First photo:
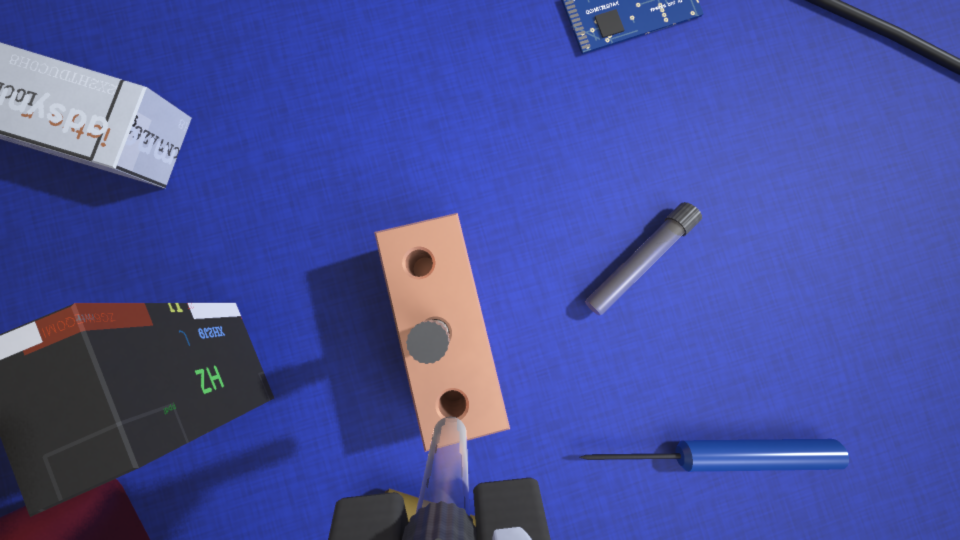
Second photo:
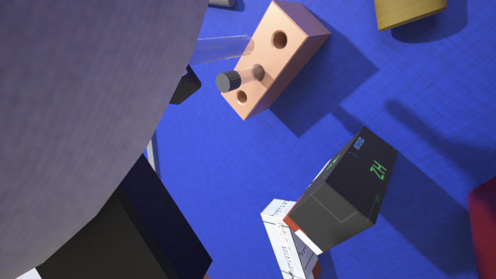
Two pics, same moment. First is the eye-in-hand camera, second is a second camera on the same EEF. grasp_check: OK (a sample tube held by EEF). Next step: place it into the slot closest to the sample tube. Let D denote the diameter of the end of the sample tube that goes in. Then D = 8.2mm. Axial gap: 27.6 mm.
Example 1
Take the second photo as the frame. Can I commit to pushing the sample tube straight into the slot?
Yes. It's lined up and straight, so slide it straight in.
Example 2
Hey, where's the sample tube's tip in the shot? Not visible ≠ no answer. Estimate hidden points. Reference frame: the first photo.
(449, 432)
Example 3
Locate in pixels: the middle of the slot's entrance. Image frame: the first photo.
(452, 405)
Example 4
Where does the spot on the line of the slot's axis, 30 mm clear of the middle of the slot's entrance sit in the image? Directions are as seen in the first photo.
(449, 435)
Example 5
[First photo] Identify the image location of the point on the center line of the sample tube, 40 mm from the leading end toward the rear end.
(442, 515)
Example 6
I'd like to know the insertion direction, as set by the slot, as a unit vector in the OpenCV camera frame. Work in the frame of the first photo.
[-0.05, 0.08, 1.00]
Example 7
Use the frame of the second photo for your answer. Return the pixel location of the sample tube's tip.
(247, 45)
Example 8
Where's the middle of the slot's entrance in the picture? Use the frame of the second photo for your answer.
(279, 40)
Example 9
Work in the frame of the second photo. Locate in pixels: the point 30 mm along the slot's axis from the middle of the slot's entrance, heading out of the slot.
(244, 45)
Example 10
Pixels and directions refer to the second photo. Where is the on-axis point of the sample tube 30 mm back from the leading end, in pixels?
(195, 52)
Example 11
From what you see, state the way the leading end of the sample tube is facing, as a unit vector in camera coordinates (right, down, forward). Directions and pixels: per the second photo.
[0.61, -0.38, 0.69]
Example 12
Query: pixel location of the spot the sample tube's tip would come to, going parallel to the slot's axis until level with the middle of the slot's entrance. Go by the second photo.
(279, 40)
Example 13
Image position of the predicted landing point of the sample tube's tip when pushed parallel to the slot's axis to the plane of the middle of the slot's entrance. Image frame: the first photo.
(452, 405)
